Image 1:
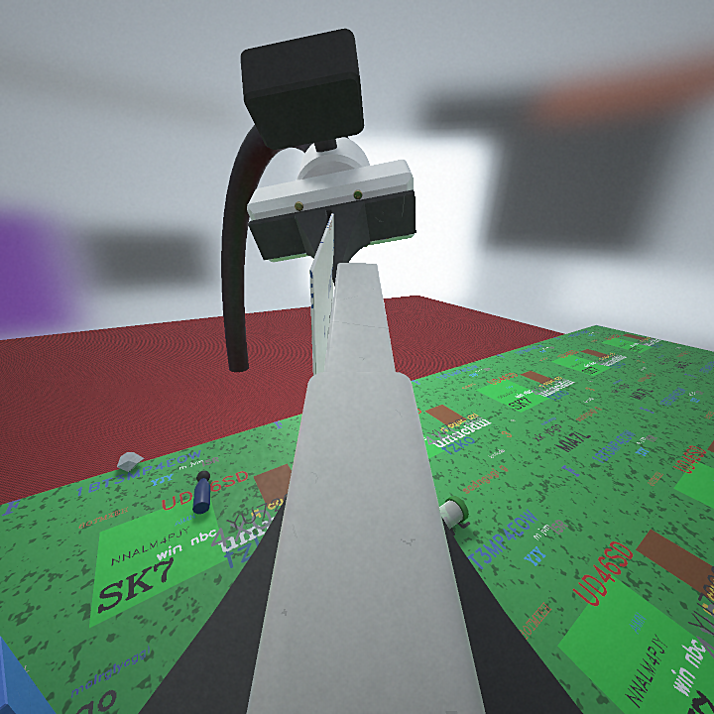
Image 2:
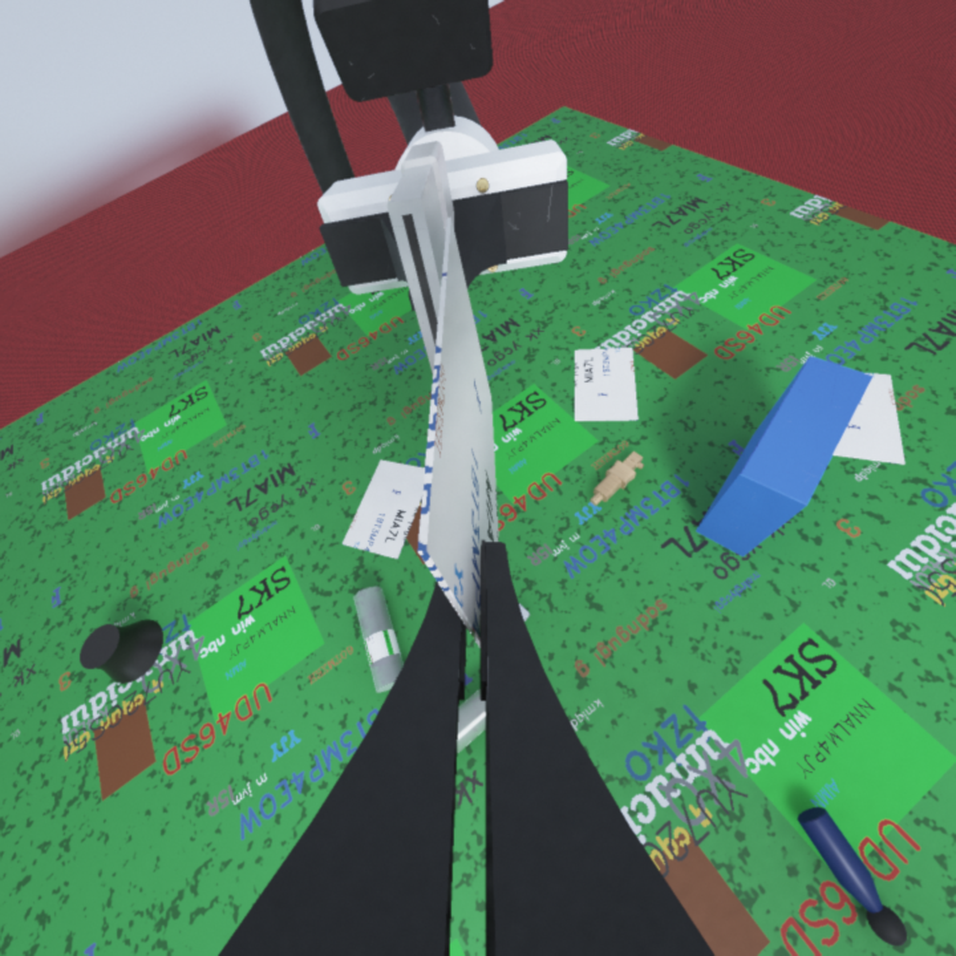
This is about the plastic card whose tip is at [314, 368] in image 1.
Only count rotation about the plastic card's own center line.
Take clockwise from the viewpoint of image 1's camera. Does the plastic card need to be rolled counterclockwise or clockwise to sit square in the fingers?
counterclockwise
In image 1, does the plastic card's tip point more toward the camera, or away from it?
toward
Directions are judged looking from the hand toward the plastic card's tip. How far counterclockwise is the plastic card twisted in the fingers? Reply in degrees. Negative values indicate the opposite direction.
13
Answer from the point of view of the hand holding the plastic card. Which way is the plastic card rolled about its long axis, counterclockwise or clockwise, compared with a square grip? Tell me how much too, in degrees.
counterclockwise, 13°
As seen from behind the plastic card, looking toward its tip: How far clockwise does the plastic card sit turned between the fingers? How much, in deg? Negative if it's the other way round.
-13
